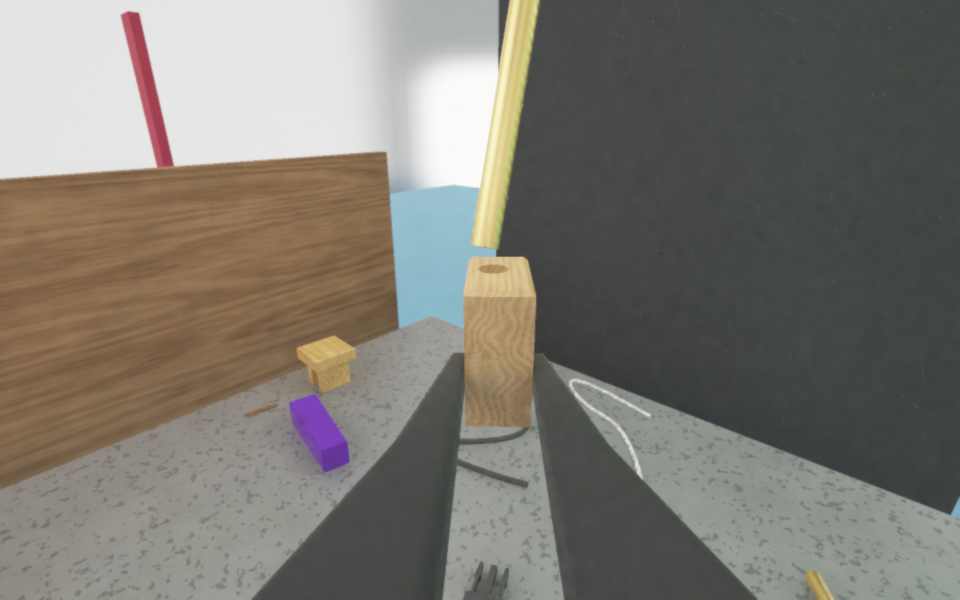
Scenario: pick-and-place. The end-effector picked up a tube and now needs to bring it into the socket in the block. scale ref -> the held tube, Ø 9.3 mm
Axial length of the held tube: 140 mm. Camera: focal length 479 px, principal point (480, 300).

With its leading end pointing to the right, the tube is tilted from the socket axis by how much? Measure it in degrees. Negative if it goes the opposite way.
-9.2
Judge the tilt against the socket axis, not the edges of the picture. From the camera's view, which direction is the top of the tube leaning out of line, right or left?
Right
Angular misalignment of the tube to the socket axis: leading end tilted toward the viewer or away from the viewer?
Toward
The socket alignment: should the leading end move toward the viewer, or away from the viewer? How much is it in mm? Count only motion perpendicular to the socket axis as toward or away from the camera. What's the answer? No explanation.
Toward, 2.5 mm
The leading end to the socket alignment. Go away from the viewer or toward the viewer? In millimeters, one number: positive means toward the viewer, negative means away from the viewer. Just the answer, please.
2.5
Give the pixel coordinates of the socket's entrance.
(493, 268)
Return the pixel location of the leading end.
(484, 247)
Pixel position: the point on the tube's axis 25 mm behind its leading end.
(497, 169)
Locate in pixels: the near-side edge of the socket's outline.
(493, 273)
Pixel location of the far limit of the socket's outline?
(493, 264)
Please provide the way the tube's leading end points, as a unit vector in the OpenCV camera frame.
[-0.16, 0.98, 0.08]
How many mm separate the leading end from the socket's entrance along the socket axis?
6.5 mm
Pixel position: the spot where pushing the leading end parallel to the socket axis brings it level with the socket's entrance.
(484, 266)
